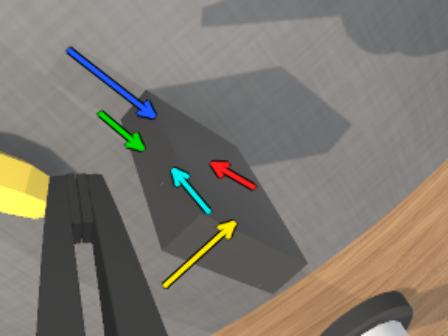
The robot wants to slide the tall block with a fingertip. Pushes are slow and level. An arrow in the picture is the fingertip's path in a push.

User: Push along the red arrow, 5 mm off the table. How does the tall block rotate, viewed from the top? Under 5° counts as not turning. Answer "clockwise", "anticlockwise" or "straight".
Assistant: straight
